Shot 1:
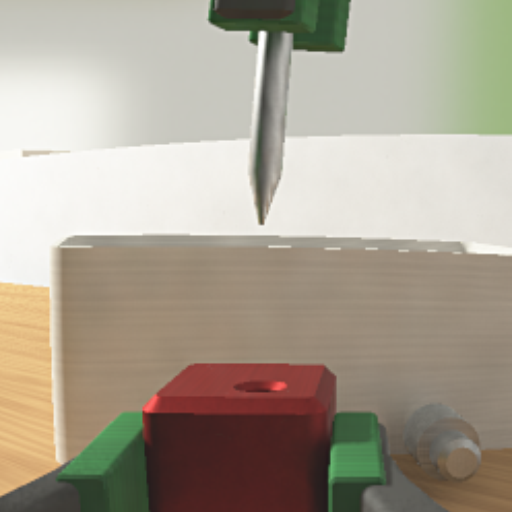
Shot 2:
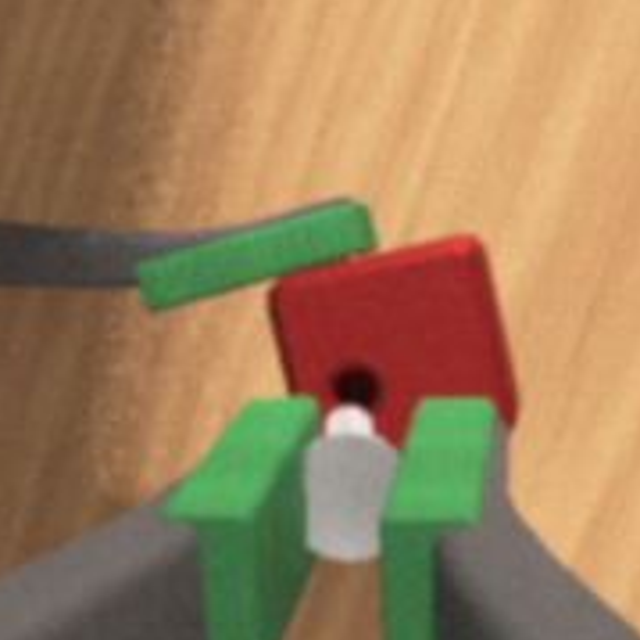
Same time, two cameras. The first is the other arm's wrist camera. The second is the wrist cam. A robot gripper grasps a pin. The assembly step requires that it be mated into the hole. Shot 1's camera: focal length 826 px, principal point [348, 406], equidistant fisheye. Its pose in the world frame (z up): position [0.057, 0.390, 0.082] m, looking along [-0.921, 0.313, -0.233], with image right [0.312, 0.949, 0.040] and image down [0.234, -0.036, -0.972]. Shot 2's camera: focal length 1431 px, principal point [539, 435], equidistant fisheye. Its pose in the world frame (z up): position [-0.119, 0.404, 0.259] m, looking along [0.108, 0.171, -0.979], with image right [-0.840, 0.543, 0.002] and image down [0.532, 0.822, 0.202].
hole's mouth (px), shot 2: [353, 392]
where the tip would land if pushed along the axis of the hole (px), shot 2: [375, 389]
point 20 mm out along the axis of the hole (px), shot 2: [333, 413]
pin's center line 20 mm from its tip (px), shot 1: [269, 110]
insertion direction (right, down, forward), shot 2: [0.01, -0.17, 0.99]
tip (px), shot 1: [261, 224]
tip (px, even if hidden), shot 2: [348, 418]
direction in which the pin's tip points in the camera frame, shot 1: [-0.07, 0.99, 0.11]

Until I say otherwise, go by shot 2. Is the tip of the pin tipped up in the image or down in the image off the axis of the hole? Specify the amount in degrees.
up, 2 deg

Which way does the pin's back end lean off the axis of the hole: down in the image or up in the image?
down

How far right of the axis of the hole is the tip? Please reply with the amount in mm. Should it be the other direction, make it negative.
+3.2

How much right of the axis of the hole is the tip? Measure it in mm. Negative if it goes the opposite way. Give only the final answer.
+3.2

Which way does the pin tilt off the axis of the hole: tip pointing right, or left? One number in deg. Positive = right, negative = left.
-8

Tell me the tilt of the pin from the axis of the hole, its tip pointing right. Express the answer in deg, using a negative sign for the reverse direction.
-8
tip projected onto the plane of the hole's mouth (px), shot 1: [263, 382]
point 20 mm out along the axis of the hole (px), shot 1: [257, 268]
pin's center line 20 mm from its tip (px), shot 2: [348, 450]
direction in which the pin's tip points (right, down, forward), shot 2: [-0.13, -0.19, 0.97]
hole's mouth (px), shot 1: [260, 386]

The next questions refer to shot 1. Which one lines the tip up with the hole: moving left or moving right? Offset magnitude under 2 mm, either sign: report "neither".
neither
